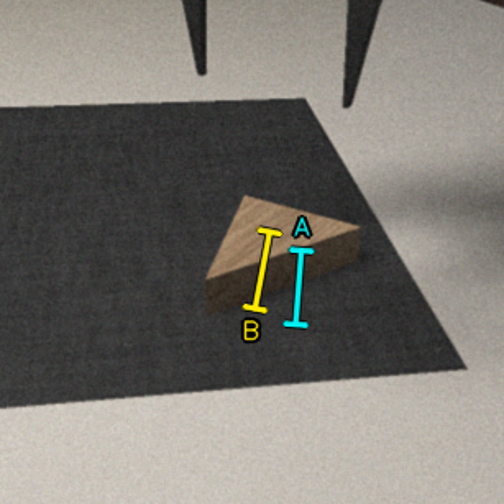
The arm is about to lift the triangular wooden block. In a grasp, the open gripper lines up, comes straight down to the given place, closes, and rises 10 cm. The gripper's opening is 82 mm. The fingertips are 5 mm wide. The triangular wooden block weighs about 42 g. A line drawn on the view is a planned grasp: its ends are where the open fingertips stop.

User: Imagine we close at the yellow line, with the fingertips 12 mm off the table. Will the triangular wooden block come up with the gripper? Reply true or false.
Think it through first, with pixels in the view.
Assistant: Open fingertips: (255, 308) and (269, 231)
Way in: a finger hits the triangular wooden block at (266, 216).
Answer: false
